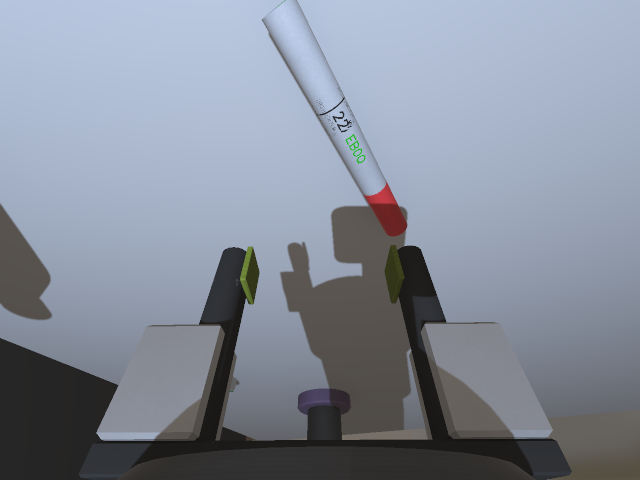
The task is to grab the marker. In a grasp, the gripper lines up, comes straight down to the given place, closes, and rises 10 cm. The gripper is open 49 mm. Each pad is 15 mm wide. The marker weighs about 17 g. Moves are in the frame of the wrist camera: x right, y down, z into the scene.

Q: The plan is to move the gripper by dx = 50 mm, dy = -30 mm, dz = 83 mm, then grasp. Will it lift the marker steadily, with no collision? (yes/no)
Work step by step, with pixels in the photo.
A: Open fingertips: (358, 206) and (431, 206)
Their height above the table: 6 mm
Way in: clear.
The fingers overlap it by 11 mm from their tips.
Width at the pads: 27 mm
Once gripped, the pads press on it head-on.
Weight: about 17 g
Center of mass: (353, 147), 51 mm horizontally from the middle of where it's gripped
The pads can hold that.
Answer: yes

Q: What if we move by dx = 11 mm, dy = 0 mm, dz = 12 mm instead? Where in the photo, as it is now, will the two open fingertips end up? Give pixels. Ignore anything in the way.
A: (289, 257) and (406, 256)

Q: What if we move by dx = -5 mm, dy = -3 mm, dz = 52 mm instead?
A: (268, 247) and (356, 246)
